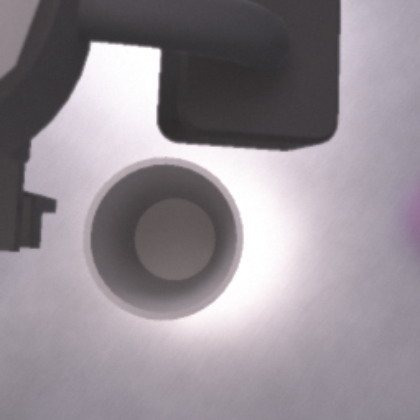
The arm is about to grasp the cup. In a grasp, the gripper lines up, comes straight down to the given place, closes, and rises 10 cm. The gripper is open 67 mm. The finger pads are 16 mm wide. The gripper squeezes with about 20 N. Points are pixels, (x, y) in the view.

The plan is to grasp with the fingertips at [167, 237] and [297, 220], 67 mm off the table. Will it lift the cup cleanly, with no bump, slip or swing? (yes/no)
yes
